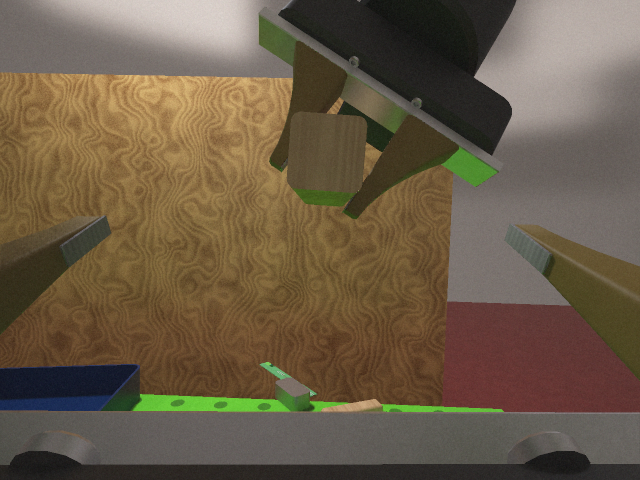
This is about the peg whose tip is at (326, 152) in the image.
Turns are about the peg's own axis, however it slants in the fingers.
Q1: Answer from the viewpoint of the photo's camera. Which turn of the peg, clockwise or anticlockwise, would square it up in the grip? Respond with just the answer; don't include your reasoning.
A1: clockwise
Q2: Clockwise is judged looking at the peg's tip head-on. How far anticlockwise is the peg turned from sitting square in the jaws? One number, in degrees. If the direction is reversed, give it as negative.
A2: +29
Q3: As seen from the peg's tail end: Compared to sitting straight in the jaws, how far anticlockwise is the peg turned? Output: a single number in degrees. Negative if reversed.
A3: -29
